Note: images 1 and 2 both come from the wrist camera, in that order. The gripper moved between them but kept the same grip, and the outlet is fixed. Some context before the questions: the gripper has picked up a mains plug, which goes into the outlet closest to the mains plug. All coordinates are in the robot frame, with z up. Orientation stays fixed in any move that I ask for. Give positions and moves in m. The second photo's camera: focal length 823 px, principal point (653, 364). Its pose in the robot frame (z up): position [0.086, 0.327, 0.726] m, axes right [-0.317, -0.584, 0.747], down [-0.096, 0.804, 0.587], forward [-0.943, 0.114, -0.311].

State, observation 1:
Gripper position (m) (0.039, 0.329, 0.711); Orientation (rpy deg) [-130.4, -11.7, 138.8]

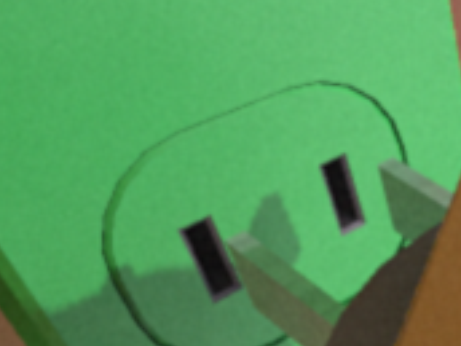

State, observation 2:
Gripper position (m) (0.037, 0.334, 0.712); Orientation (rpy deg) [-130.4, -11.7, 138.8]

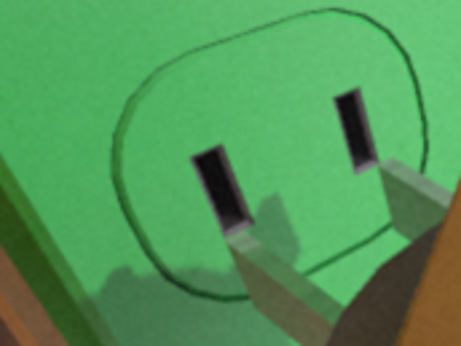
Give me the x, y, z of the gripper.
(0.037, 0.334, 0.712)
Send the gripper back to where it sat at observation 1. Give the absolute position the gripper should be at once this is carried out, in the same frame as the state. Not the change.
(0.039, 0.329, 0.711)
